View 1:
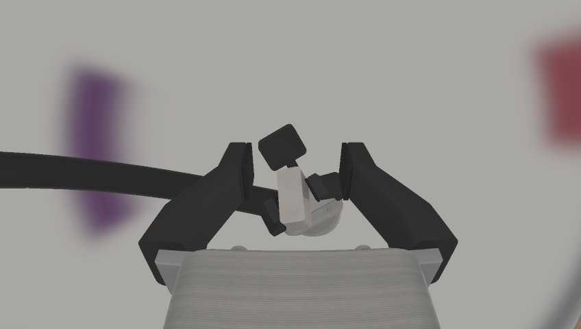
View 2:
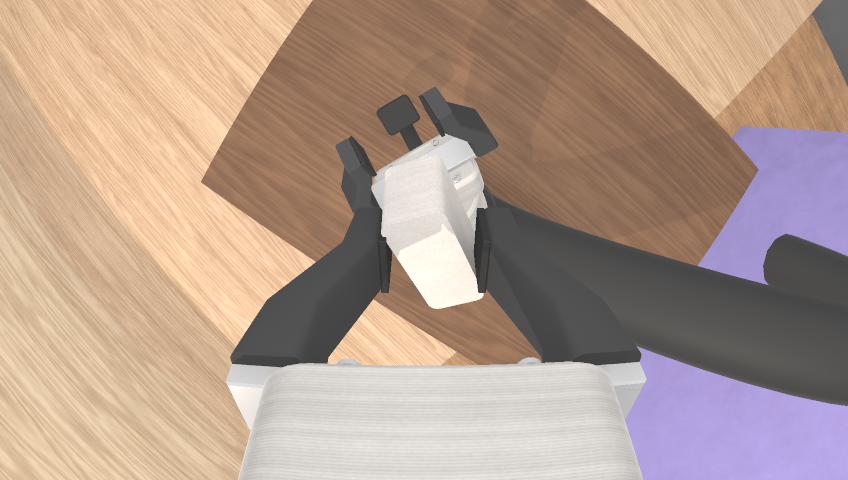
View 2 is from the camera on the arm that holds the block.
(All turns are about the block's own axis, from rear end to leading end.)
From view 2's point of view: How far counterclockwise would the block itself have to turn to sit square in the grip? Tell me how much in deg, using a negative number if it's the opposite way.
-21

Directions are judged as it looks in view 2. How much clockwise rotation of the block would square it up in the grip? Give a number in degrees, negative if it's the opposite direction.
21

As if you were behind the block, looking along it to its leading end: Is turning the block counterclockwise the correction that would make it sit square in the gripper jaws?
no
